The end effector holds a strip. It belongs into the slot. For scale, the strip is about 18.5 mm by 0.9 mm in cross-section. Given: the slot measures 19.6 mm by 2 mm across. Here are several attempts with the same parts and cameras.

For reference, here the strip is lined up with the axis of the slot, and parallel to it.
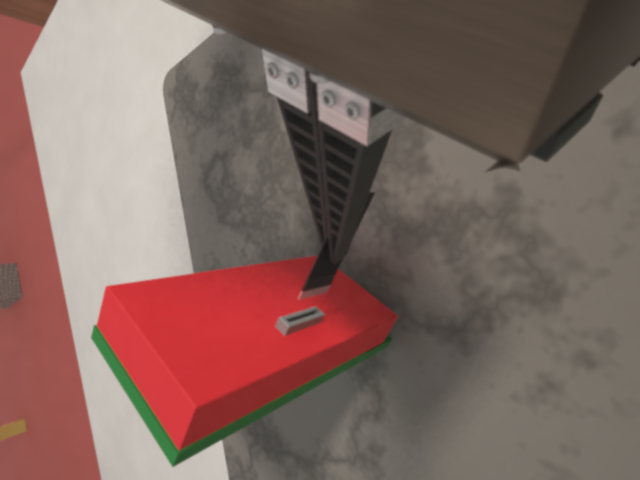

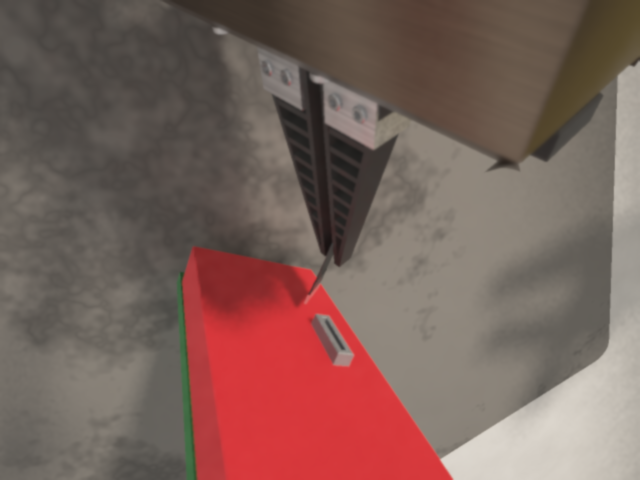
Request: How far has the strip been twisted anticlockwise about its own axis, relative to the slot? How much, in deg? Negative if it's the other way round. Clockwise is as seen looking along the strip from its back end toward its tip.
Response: -35
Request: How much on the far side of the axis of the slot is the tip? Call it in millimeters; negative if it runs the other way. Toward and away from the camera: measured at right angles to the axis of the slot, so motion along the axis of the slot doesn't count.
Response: 21
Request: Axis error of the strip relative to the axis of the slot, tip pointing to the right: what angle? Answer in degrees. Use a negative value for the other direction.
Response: -3
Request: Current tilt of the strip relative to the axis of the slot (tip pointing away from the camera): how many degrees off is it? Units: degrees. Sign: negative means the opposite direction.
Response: 2

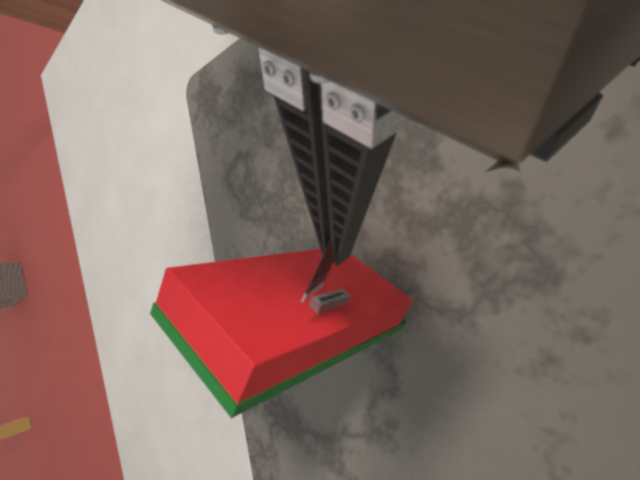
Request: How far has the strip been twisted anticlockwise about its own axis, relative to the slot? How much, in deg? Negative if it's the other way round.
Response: 16
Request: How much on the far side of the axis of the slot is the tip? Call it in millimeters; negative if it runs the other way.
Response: -25
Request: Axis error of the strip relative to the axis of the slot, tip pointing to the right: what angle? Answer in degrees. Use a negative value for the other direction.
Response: 0
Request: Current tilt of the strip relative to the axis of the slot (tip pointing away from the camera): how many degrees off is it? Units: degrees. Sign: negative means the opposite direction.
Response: 0

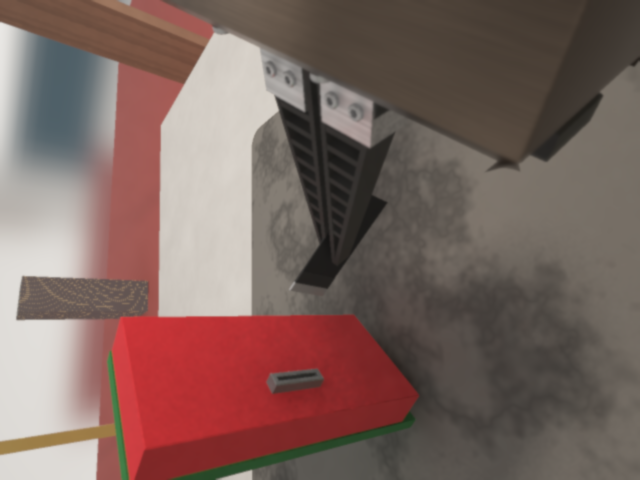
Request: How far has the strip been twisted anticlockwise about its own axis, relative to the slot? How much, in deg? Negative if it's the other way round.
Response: 3
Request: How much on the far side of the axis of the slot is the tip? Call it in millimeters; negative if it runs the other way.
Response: 10
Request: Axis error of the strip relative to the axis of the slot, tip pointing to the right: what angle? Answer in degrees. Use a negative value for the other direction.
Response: -8
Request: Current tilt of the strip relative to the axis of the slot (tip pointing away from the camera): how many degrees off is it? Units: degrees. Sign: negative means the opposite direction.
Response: -5

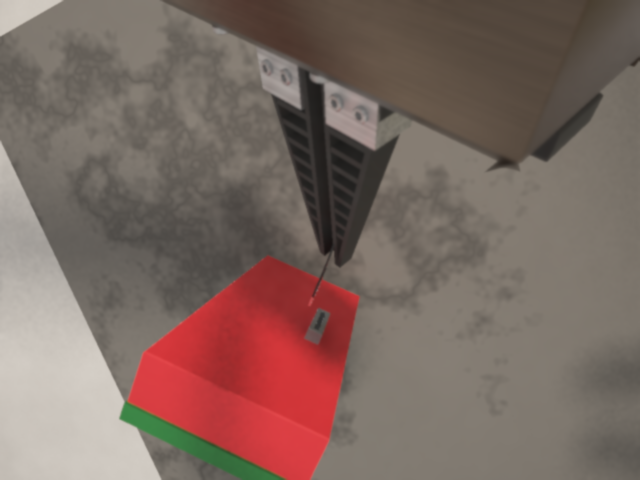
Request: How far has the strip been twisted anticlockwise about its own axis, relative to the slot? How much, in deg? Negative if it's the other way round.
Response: 1
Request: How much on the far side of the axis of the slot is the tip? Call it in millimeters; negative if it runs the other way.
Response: -7
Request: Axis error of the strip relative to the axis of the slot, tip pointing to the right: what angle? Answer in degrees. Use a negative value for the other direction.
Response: 1
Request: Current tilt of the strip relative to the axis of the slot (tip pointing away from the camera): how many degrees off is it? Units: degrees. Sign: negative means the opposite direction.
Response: 6

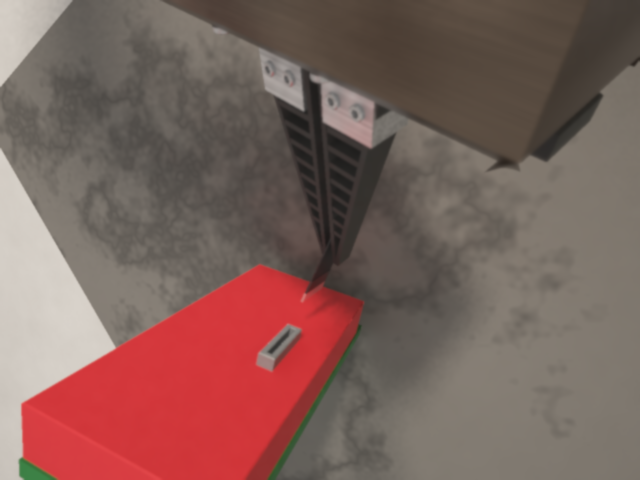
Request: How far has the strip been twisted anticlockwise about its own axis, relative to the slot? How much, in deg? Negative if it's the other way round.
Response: -4
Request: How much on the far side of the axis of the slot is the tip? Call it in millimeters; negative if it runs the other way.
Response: 24
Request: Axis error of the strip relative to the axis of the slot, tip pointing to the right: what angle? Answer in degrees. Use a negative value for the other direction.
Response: -11
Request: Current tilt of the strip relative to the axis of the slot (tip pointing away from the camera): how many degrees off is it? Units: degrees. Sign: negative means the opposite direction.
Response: 4

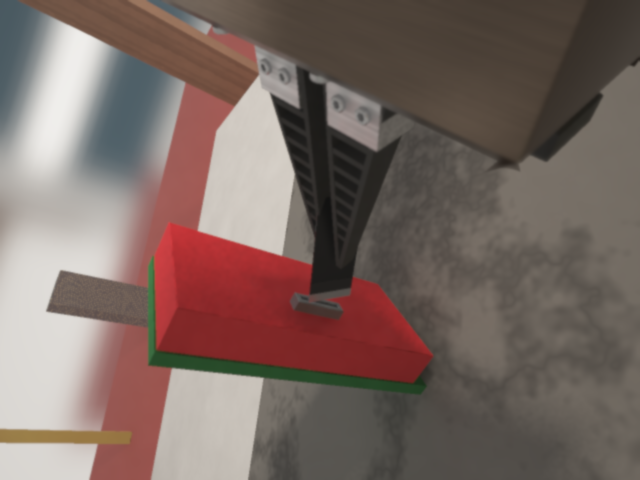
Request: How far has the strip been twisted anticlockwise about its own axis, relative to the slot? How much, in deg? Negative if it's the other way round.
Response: 0
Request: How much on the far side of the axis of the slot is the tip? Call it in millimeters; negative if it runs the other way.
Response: -3
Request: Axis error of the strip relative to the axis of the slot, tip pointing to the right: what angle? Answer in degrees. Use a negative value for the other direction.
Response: 18
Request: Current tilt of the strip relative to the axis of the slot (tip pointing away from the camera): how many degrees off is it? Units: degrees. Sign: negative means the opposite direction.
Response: 19

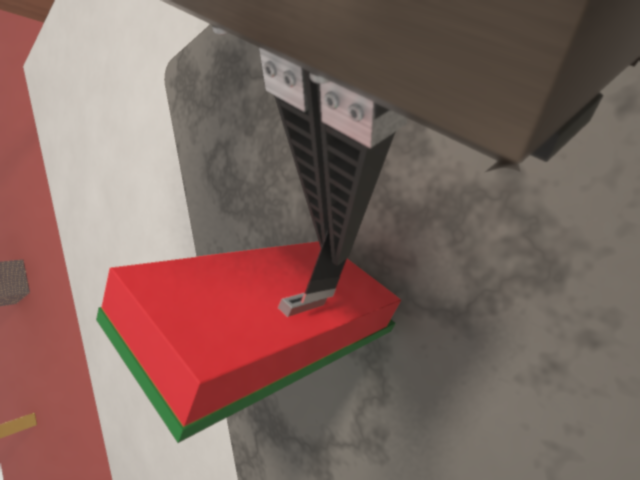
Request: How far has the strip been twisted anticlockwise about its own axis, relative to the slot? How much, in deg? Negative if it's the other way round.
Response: -4
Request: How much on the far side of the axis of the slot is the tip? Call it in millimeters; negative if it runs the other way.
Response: -4
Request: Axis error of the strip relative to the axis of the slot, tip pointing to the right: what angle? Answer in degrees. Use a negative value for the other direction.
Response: 4
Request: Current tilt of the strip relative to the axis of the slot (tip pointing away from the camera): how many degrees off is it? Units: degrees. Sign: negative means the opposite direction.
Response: -3
